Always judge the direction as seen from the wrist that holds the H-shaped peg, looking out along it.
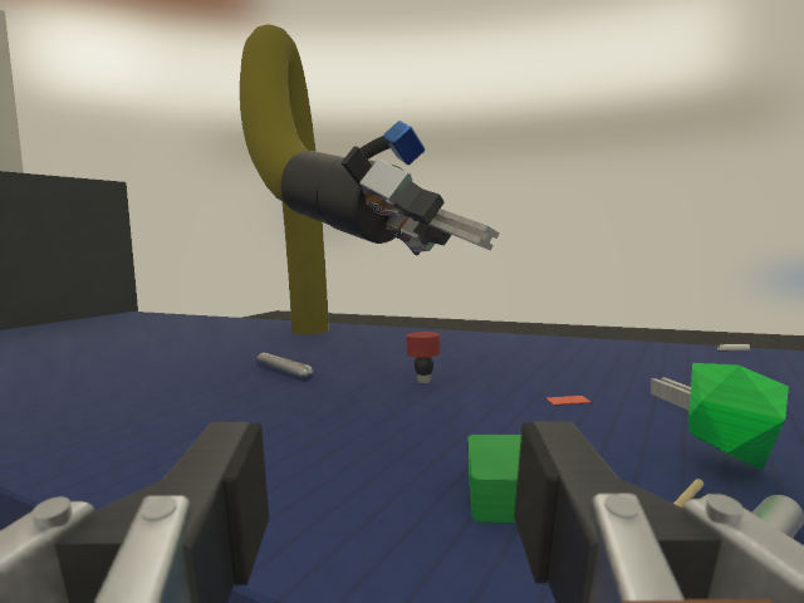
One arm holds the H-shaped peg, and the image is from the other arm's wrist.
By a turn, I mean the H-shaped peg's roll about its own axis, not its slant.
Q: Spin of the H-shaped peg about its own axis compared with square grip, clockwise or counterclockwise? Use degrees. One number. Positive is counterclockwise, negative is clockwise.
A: -18
